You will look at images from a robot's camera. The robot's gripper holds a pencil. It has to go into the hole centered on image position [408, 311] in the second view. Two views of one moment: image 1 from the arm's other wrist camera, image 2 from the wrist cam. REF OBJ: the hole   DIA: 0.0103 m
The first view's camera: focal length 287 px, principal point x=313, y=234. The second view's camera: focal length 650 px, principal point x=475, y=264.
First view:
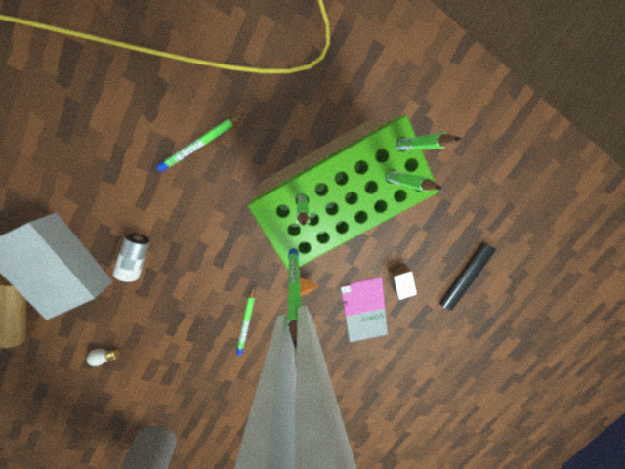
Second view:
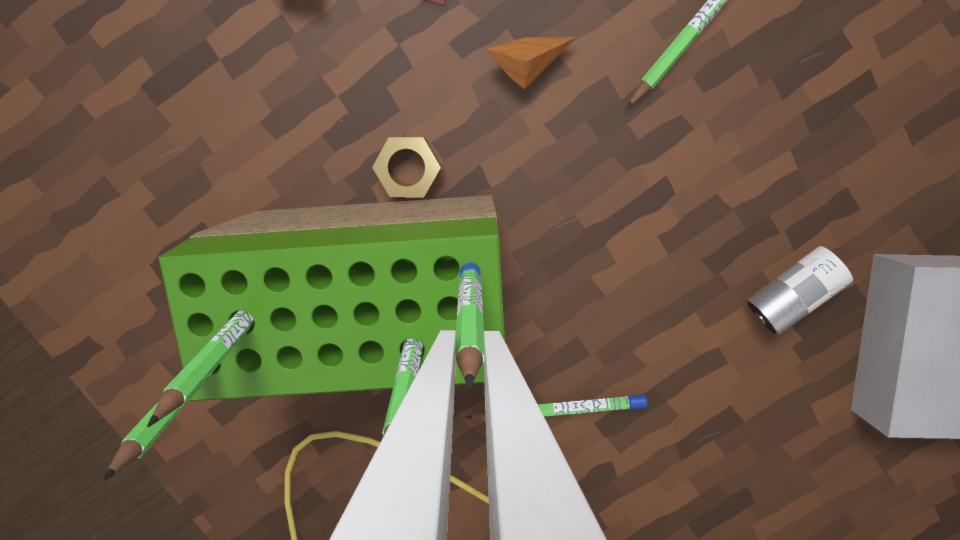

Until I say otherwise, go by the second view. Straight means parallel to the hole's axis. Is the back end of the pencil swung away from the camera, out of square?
No

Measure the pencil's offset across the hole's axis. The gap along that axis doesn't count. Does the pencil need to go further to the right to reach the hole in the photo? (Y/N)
N

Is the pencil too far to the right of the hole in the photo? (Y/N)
Y

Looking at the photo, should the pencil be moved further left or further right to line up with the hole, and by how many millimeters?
Further left, 22.2 mm

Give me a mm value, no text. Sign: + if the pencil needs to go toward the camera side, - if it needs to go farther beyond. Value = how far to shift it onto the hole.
-21.0
